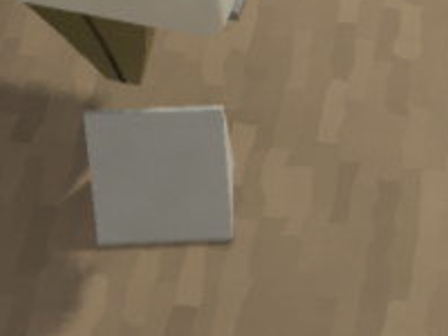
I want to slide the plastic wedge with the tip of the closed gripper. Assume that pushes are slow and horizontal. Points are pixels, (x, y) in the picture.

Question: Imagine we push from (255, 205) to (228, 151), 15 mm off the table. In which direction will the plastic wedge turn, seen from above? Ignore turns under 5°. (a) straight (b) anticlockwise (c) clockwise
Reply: b
